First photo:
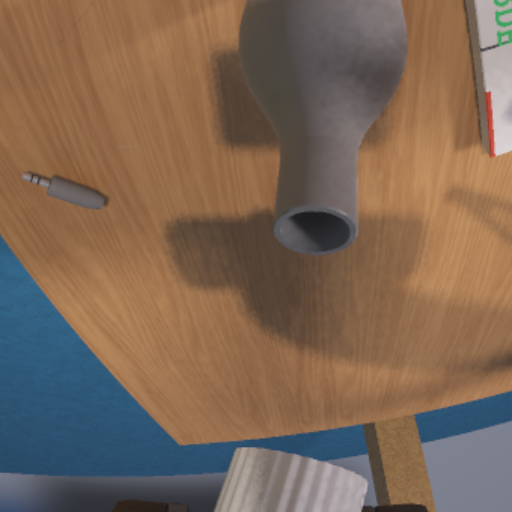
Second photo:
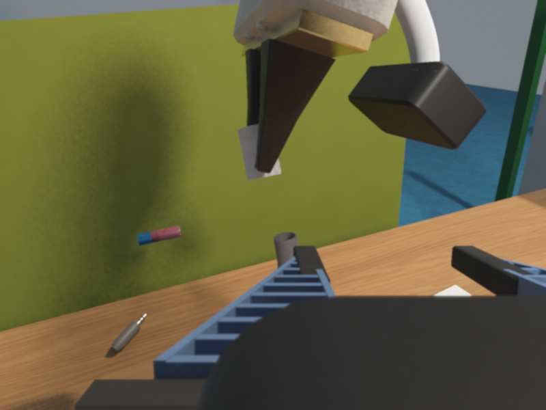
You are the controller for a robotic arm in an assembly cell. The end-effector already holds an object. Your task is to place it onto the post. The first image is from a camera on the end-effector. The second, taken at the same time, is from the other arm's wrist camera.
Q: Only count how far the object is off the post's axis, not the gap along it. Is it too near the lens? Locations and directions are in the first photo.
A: No
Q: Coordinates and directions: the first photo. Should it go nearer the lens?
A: Yes
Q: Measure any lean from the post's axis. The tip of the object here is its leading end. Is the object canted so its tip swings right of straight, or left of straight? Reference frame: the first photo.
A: Right
